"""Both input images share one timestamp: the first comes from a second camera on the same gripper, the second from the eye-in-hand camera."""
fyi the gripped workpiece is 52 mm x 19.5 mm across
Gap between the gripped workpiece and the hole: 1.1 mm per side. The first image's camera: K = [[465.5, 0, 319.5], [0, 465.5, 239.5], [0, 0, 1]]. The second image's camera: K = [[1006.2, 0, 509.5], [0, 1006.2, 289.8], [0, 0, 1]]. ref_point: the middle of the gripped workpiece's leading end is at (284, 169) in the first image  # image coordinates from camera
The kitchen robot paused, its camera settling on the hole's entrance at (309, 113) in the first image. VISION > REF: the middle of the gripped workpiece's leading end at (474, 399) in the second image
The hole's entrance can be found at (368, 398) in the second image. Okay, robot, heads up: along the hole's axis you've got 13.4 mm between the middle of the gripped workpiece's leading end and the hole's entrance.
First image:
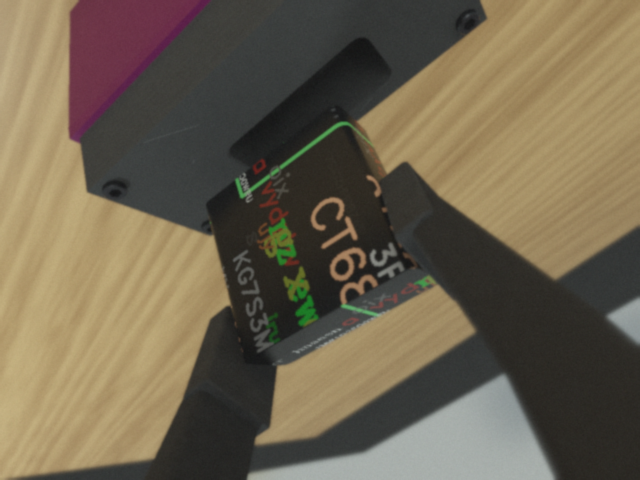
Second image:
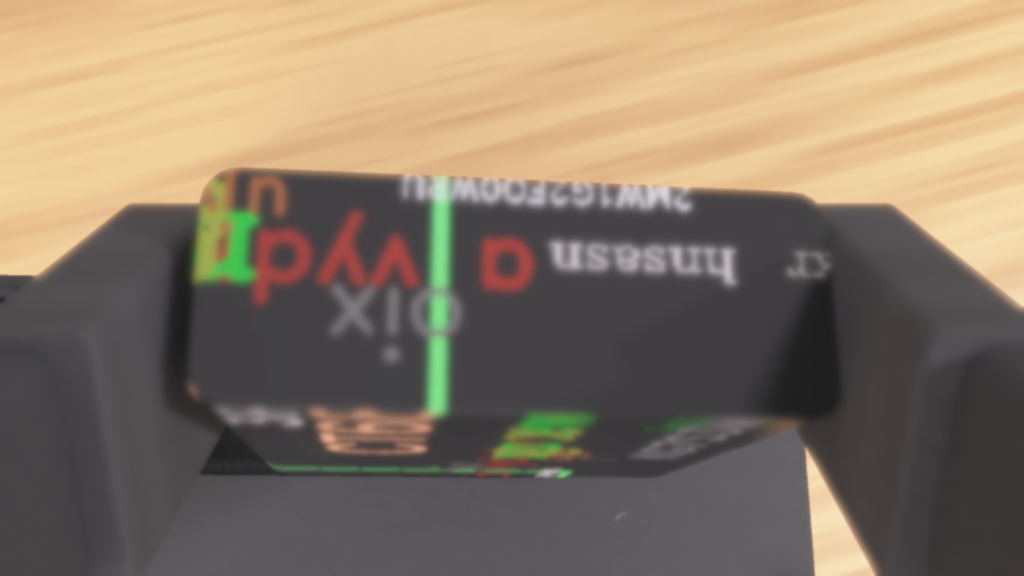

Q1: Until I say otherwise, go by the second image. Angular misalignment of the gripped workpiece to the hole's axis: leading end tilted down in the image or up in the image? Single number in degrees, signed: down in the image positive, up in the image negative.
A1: 0
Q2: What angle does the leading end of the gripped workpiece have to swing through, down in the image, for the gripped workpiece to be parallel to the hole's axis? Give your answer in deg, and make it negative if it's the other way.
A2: 0
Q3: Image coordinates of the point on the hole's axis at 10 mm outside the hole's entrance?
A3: (364, 386)
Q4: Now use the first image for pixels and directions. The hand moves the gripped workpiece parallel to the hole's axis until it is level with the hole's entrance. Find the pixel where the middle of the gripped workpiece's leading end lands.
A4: (271, 138)
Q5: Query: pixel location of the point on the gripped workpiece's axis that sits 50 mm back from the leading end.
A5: (338, 319)
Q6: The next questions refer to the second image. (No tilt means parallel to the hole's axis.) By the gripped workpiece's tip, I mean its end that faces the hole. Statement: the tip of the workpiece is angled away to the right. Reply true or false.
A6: false
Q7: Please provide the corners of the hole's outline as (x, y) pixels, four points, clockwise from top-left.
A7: (179, 320), (558, 327), (560, 477), (165, 474)
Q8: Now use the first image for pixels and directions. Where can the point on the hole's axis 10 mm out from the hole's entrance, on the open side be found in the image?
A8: (320, 136)
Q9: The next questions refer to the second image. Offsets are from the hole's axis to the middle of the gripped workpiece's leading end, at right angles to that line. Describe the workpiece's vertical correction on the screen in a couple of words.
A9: Move it up
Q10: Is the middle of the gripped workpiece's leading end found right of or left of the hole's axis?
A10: Right
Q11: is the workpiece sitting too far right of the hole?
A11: yes
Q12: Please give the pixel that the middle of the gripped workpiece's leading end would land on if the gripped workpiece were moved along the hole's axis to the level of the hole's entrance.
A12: (470, 414)
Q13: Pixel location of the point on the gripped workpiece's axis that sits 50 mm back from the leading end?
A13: (524, 297)
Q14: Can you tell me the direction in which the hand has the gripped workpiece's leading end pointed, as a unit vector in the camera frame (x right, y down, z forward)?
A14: [-0.12, 0.27, 0.96]
